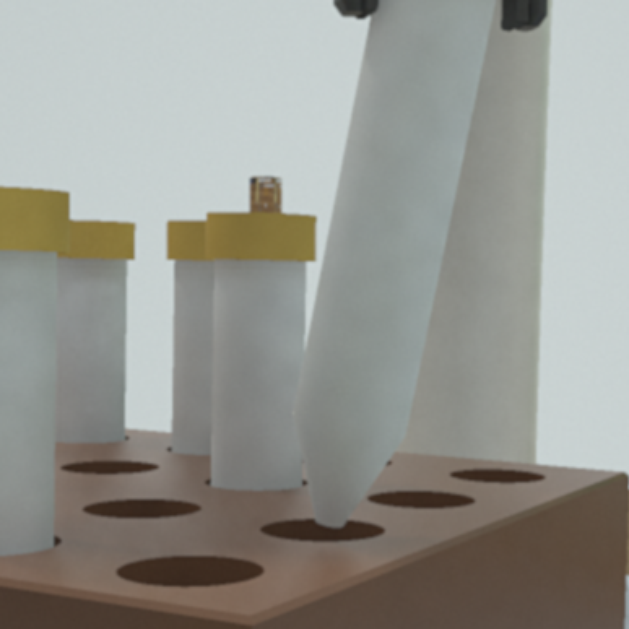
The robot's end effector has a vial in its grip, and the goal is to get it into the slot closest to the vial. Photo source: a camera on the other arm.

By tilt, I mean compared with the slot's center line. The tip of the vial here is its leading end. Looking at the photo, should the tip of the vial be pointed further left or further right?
It should be pointed further right.

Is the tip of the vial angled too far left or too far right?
Too far left

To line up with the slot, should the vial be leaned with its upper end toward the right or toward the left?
Its upper end should be leaned toward the left.

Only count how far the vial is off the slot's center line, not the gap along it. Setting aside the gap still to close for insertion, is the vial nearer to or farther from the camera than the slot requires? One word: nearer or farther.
nearer

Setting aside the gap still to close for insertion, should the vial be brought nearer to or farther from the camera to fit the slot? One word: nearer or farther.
farther

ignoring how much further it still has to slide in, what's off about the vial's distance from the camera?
it's too close

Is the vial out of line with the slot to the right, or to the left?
right

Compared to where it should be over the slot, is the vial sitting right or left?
right

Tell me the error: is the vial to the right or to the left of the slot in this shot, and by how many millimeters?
To the right, 1.2 millimeters

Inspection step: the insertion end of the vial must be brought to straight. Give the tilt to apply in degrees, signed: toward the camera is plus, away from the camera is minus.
5°

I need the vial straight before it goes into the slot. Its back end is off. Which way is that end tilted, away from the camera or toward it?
Toward the camera.

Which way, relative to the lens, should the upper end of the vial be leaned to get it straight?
Away from the lens
